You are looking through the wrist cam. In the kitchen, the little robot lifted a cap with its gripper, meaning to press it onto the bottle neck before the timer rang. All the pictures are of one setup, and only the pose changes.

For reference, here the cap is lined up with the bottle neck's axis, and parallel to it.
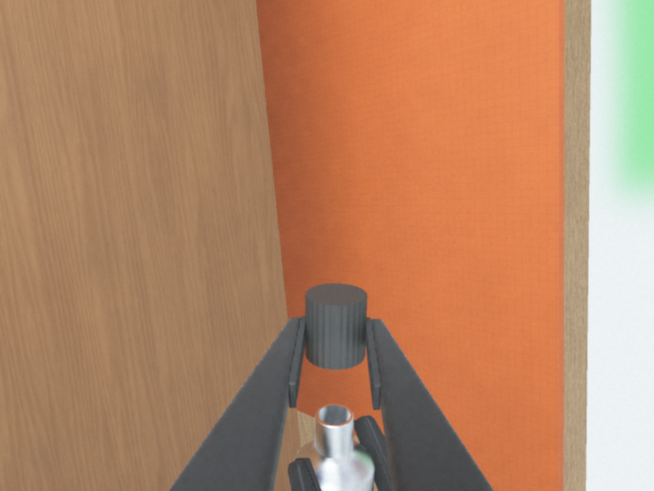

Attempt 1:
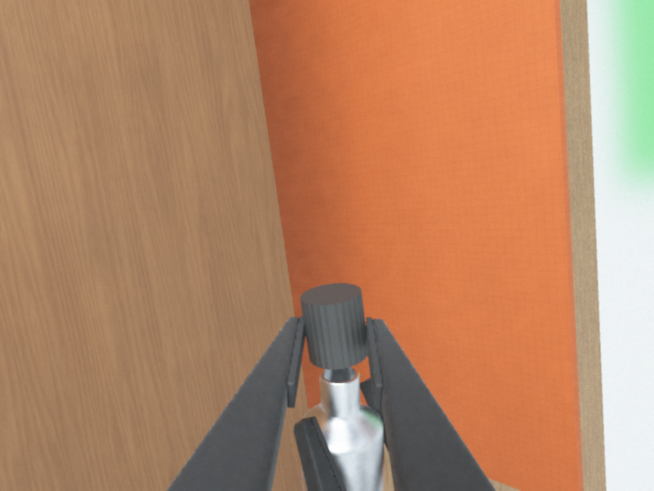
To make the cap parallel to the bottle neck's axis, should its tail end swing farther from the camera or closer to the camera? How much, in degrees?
Closer, 1°
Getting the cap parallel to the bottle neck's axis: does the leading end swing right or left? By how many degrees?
Left, 5°
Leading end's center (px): (339, 354)
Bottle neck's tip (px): (339, 373)
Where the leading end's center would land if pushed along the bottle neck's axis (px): (339, 373)

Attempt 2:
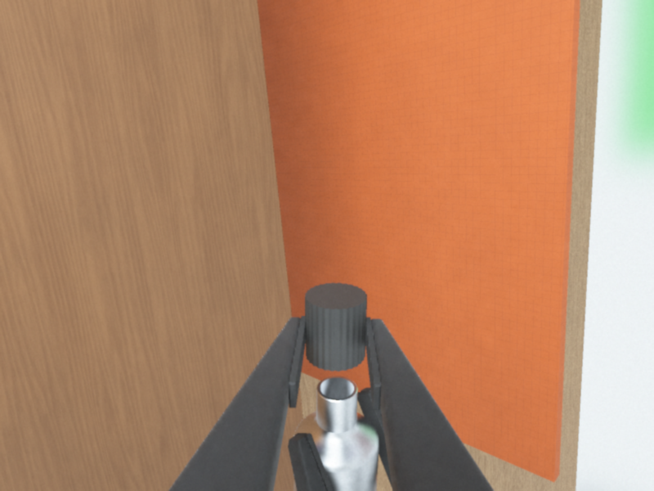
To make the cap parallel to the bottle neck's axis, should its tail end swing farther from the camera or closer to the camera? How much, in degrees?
Closer, 1°
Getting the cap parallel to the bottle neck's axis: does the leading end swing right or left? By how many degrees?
0°
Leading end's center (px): (335, 354)
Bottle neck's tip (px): (337, 387)
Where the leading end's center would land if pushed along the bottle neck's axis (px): (335, 374)

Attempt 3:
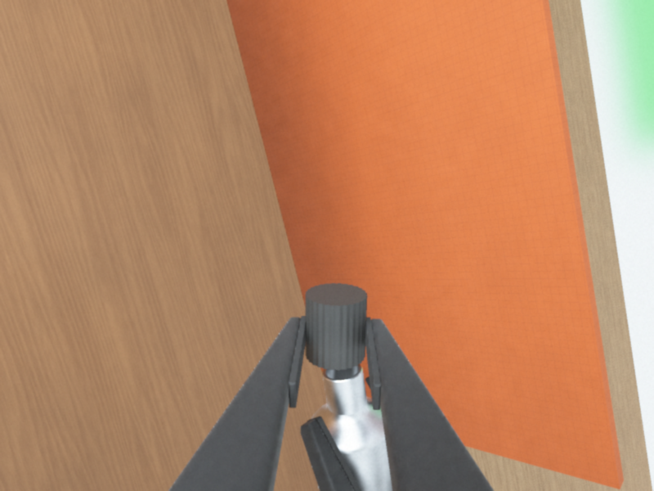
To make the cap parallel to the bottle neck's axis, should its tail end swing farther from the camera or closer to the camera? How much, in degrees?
Farther, 1°
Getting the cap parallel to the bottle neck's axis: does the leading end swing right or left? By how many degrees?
Right, 9°
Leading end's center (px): (335, 354)
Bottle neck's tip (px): (342, 370)
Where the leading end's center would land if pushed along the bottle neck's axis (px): (337, 366)

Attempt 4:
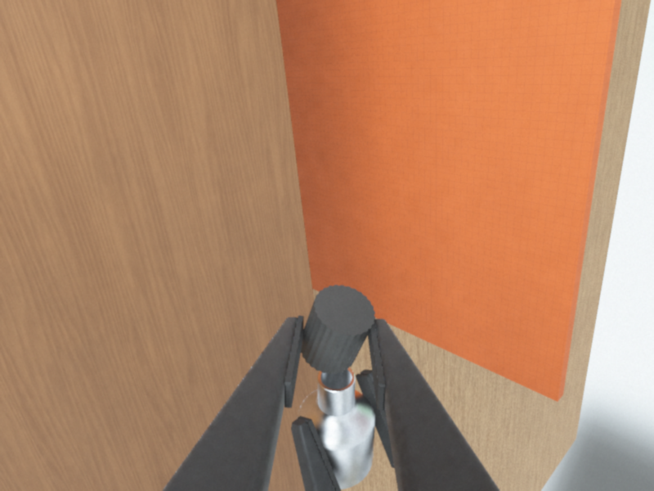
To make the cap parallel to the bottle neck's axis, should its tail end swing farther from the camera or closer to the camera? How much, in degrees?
Farther, 12°
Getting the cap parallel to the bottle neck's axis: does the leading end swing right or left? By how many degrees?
Right, 15°
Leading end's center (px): (327, 348)
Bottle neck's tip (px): (336, 377)
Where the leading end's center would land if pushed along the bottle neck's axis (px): (328, 374)

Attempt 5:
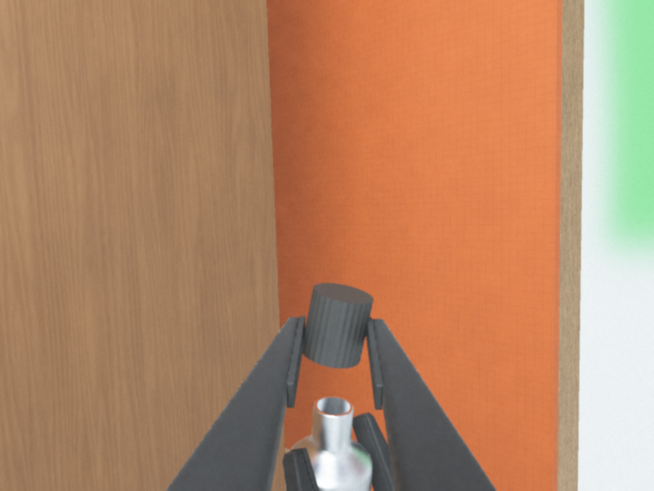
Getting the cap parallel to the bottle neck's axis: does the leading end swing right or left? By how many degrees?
Right, 7°
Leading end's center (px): (330, 354)
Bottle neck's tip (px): (333, 405)
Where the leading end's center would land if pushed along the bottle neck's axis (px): (327, 401)

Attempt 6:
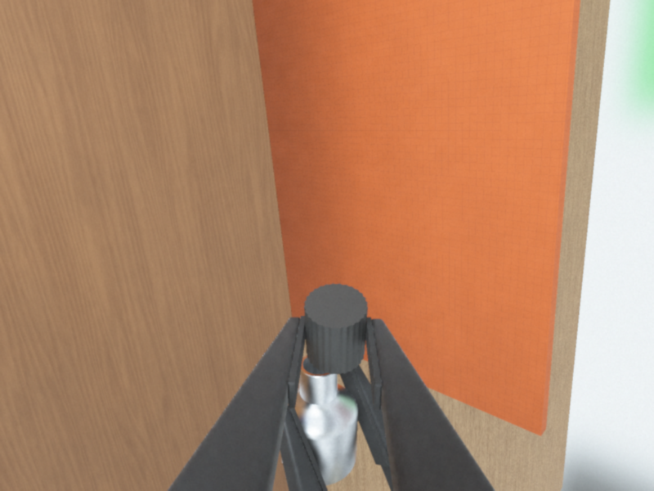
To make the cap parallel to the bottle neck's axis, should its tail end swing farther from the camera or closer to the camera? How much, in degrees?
Farther, 12°
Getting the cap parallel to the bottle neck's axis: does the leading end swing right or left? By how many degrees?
0°
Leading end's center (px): (335, 350)
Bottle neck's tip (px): (318, 364)
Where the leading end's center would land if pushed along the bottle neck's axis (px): (335, 368)

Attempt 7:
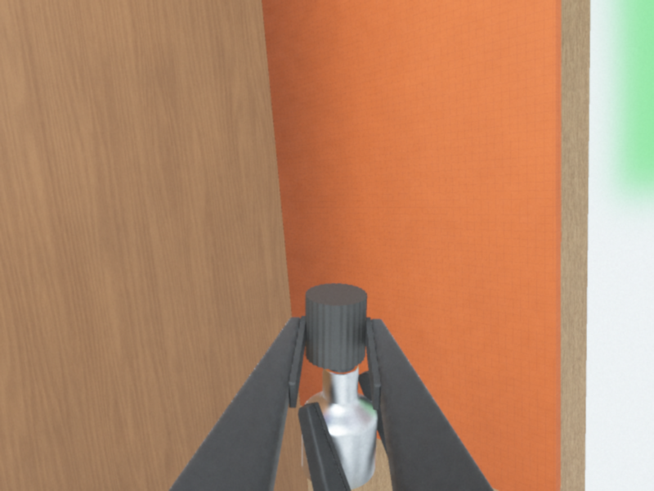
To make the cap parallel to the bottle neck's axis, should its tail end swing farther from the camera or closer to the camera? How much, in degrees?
0°
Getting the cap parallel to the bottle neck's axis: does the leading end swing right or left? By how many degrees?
0°
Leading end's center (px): (335, 354)
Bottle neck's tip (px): (340, 364)
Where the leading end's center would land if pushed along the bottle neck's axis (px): (334, 389)
